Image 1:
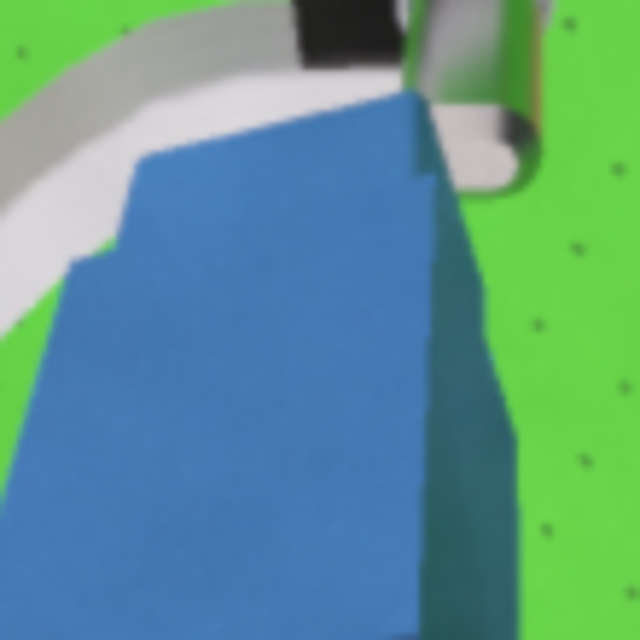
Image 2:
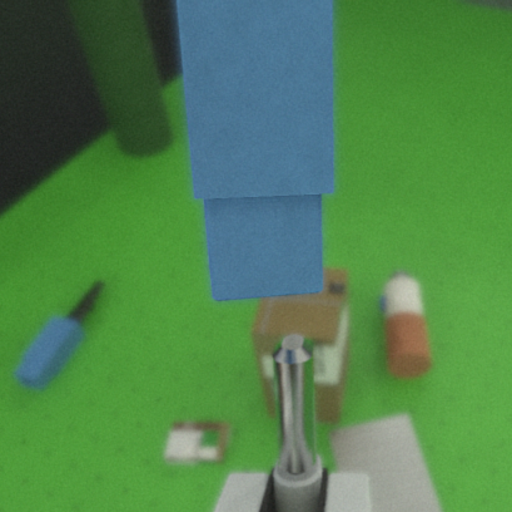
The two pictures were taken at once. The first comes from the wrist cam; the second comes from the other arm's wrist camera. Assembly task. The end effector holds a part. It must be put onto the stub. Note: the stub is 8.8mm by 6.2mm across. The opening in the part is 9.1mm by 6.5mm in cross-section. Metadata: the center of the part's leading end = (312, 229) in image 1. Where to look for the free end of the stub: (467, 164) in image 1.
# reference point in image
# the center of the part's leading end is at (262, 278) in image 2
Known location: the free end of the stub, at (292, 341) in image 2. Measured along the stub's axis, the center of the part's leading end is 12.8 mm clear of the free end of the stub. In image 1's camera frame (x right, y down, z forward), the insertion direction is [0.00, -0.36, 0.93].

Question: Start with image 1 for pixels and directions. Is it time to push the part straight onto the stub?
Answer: Not yet. Twist the part 15.1° clockwise, as seen from its tail end. Move the part 8.2 mm right and 1.8 mm away from the camera. Then slide it straight on.
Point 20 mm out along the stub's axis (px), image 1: (457, 344)
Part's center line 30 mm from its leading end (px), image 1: (270, 567)
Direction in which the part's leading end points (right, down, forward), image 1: [-0.02, -0.37, 0.93]
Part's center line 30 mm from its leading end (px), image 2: (249, 28)
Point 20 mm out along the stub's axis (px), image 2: (287, 211)
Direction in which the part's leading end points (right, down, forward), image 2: [0.00, 0.94, 0.34]
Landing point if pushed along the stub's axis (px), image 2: (267, 365)
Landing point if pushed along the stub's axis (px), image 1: (329, 121)

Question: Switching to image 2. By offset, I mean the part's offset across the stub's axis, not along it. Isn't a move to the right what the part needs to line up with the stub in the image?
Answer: Yes

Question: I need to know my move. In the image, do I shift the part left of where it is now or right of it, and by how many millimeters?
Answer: Right of it, 3.8 mm
